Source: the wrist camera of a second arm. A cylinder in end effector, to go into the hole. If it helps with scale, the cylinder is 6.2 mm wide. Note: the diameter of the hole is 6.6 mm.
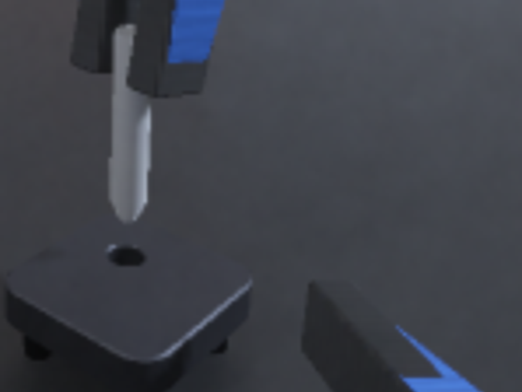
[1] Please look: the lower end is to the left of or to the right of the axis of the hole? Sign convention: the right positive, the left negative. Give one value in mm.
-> 0
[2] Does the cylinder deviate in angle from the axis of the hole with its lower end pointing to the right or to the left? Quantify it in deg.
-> 0°
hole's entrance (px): (126, 255)
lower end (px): (127, 218)
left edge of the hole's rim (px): (107, 253)
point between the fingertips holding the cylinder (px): (133, 78)
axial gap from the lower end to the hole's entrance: 7 mm
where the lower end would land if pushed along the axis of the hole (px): (126, 255)
